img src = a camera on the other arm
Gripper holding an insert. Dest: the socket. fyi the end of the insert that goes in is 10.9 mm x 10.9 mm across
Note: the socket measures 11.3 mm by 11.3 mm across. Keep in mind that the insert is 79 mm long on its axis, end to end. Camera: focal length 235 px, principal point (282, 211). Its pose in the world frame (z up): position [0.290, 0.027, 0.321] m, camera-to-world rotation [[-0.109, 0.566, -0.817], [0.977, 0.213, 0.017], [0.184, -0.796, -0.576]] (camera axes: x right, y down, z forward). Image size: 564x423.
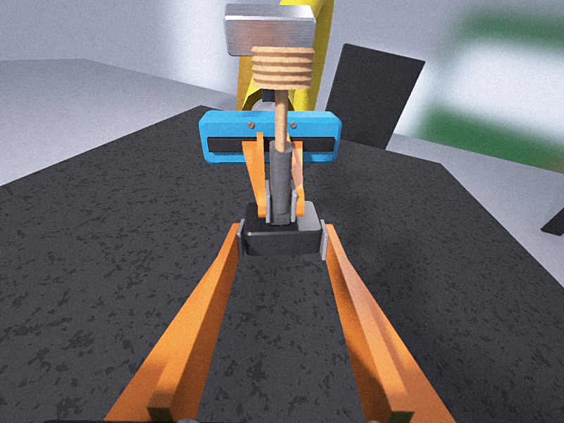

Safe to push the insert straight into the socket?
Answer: Yes. It's lined up and straight, so guide it straight in.
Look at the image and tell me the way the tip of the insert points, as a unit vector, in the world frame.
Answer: [0.00, 0.17, -0.99]
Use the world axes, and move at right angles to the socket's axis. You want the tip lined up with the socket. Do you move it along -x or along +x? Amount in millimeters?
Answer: +x, 0.1 mm
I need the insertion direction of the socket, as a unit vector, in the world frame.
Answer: [0.00, 0.16, -0.99]
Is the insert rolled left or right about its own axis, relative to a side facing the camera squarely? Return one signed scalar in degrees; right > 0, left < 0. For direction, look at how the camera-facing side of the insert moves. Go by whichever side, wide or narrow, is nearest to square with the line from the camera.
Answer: 5
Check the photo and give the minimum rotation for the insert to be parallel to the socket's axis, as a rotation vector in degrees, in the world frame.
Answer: [0, 0, 0]
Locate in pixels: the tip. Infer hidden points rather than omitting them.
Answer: (279, 219)
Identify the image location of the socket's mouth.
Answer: (279, 219)
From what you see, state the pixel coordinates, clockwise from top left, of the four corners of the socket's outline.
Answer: (269, 214), (288, 213), (290, 225), (269, 226)
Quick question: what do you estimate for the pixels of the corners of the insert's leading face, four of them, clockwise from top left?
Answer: (270, 213), (287, 213), (289, 224), (270, 225)
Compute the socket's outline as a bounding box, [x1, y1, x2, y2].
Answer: [269, 213, 290, 226]
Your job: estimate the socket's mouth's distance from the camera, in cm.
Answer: 13.1 cm
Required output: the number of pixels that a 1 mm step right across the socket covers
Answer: 1.8
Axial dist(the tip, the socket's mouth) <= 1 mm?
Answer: yes
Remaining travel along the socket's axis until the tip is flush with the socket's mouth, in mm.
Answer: 0.4 mm
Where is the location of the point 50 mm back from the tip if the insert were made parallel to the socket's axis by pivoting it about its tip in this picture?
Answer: (281, 127)
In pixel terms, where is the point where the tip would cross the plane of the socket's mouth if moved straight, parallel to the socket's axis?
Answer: (279, 219)
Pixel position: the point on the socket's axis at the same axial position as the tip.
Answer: (279, 219)
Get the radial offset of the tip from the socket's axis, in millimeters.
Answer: 0.1 mm
